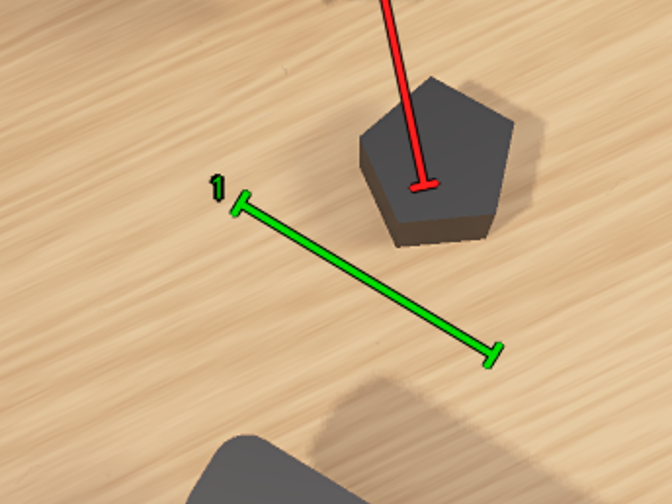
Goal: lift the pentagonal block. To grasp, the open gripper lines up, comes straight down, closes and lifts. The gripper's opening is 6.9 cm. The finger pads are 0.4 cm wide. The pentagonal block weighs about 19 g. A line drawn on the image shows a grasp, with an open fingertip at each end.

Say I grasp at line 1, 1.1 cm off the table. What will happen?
The fingers miss it, and close on air.
